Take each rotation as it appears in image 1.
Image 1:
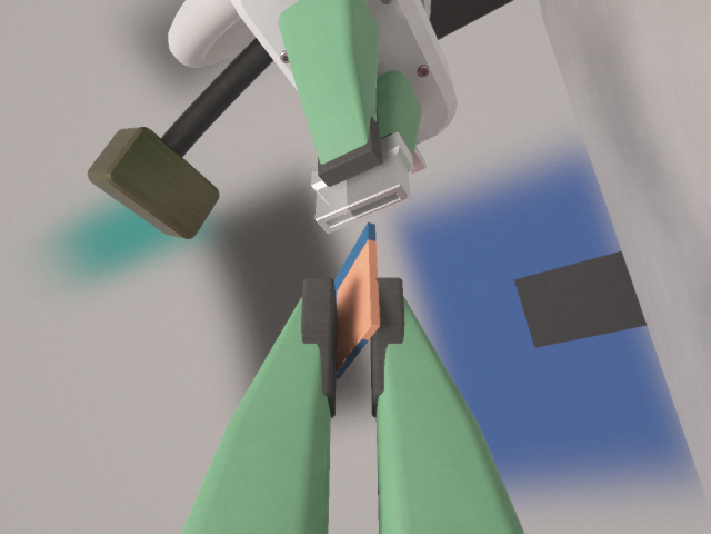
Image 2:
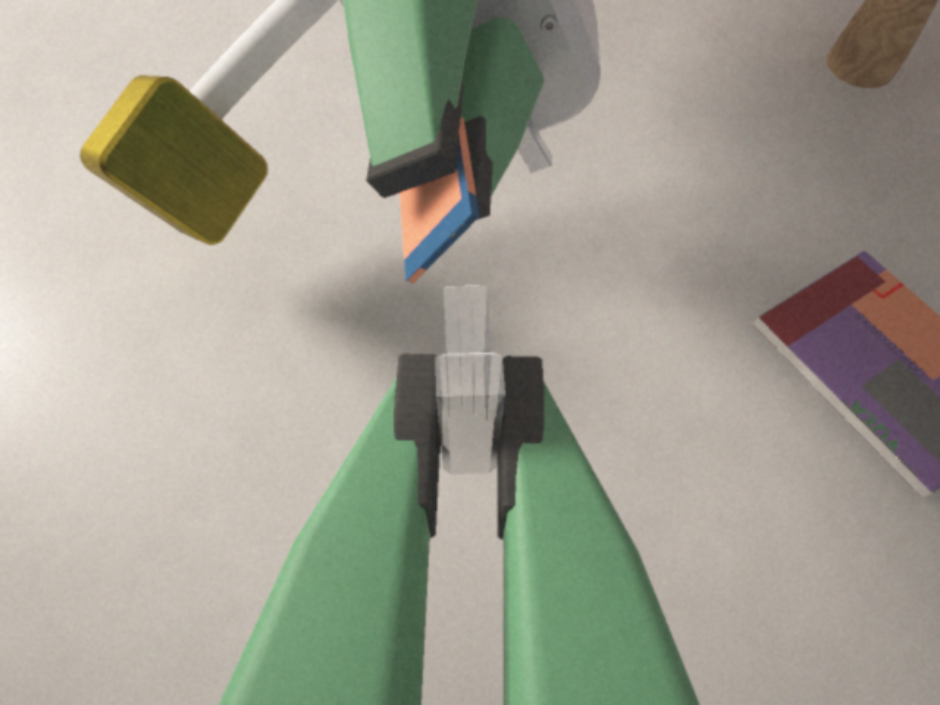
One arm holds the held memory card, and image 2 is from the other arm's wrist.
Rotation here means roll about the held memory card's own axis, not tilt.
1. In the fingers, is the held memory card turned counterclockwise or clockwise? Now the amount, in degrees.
Clockwise, 23°
